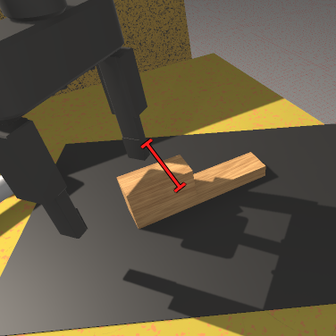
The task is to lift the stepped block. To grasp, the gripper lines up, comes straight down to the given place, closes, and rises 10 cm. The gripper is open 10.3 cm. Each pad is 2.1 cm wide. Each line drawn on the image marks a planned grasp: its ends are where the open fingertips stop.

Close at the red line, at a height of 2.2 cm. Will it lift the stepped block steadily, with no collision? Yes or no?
No
